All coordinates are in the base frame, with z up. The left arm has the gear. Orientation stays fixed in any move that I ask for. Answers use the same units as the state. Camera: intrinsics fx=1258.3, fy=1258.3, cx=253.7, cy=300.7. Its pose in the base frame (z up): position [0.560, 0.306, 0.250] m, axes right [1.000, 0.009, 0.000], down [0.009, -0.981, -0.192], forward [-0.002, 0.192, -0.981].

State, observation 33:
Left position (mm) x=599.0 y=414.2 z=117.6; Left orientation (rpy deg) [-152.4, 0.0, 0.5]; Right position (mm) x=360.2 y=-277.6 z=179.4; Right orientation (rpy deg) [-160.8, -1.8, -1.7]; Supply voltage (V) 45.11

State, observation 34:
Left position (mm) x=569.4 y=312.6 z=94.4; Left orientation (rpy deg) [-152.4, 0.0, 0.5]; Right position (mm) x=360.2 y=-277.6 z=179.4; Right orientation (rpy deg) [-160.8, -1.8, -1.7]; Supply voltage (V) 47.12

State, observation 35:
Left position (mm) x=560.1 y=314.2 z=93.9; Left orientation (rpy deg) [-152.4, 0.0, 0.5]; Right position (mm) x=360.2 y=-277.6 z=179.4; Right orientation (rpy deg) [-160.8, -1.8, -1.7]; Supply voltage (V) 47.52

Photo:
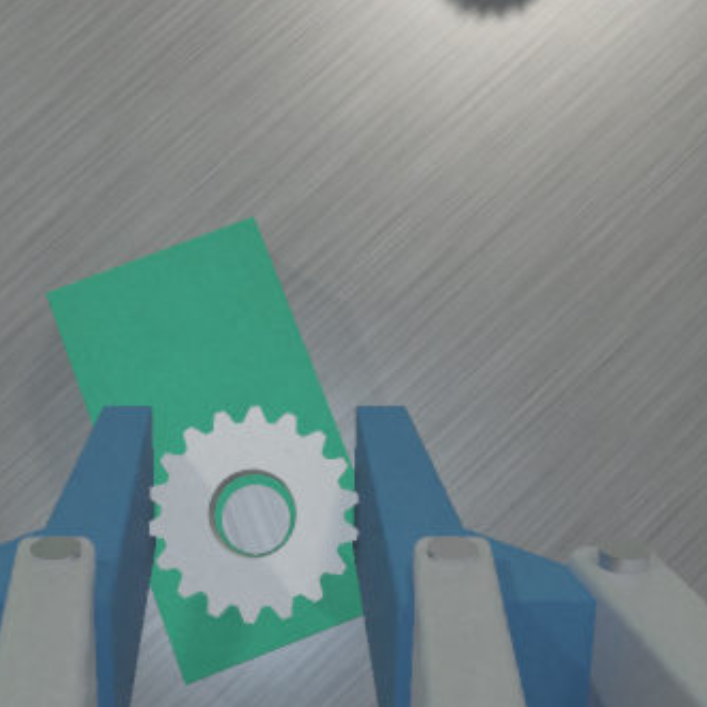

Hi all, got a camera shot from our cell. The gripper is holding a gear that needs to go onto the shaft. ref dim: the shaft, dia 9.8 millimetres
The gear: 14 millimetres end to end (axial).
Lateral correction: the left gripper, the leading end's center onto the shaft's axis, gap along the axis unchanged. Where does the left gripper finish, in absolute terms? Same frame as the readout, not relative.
x=560.2 y=314.1 z=93.9

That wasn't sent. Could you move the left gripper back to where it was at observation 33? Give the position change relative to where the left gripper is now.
x=38.9 y=100.0 z=23.7

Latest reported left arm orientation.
[-152.4, 0.0, 0.5]
